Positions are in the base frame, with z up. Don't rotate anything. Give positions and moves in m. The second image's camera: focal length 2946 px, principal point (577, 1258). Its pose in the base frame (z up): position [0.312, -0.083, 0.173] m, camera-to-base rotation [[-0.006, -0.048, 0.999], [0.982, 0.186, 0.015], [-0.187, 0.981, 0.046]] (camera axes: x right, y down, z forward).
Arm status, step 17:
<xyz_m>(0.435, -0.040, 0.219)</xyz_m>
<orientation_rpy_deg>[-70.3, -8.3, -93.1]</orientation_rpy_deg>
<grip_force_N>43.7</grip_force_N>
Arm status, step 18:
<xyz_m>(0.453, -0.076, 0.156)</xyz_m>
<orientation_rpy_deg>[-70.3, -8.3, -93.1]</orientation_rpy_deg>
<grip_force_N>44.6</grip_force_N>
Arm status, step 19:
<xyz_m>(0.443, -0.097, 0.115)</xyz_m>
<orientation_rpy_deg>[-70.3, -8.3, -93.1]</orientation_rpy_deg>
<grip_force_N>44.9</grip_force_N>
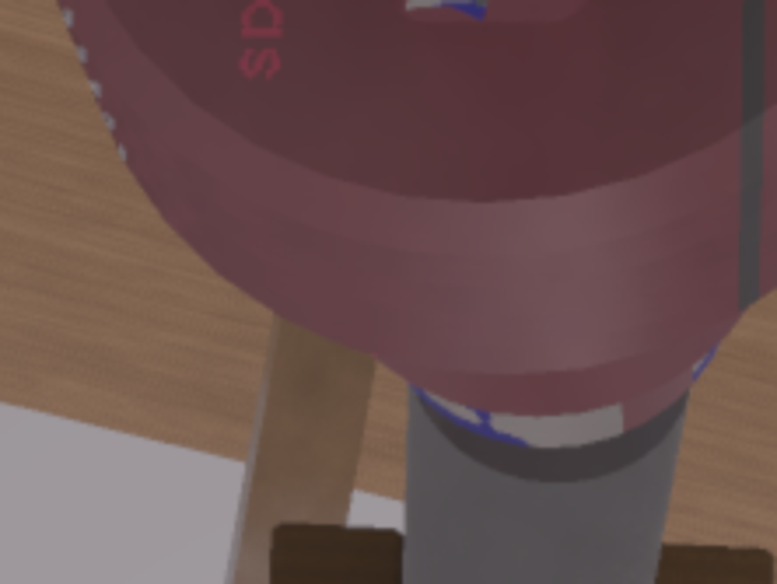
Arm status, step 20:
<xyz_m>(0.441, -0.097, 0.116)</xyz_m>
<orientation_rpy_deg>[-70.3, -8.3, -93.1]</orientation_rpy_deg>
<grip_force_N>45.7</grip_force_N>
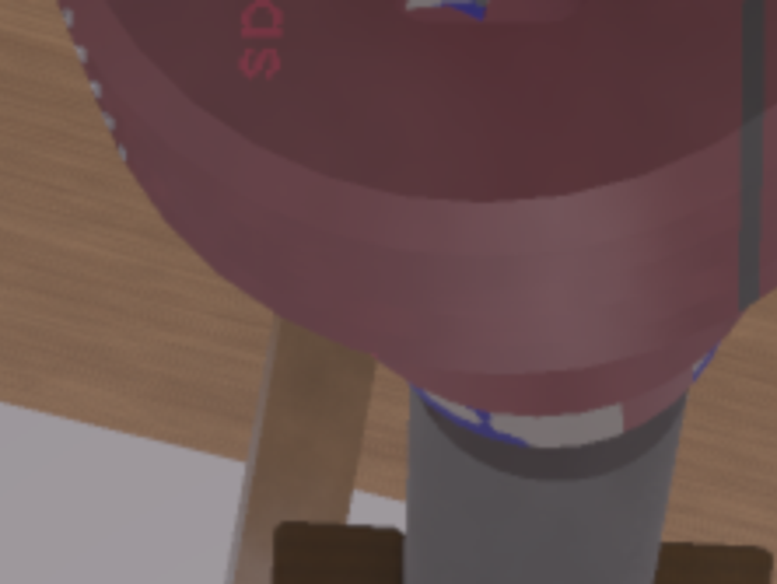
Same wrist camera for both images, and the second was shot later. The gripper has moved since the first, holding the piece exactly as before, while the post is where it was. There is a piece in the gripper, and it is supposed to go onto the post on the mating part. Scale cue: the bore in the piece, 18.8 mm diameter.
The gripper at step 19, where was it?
(0.443, -0.097, 0.115)
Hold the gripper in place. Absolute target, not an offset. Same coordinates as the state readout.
(0.441, -0.097, 0.116)
